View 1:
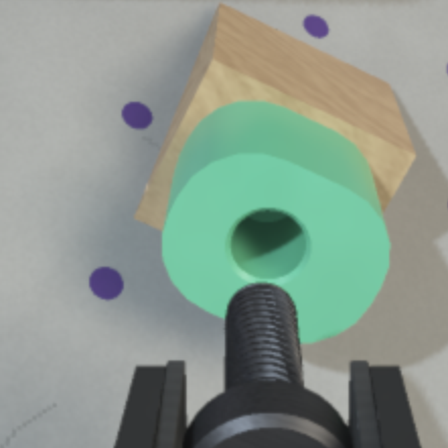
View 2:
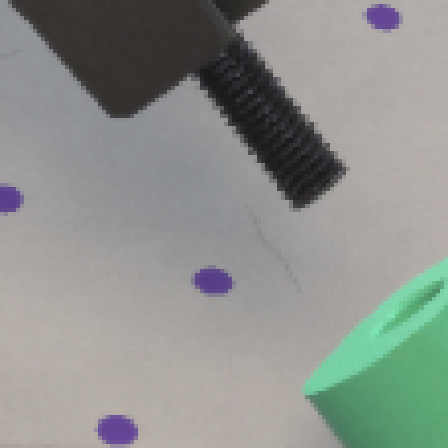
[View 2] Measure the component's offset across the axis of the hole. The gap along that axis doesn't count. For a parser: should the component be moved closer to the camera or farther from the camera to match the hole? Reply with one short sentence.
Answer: It should be moved closer to the camera.
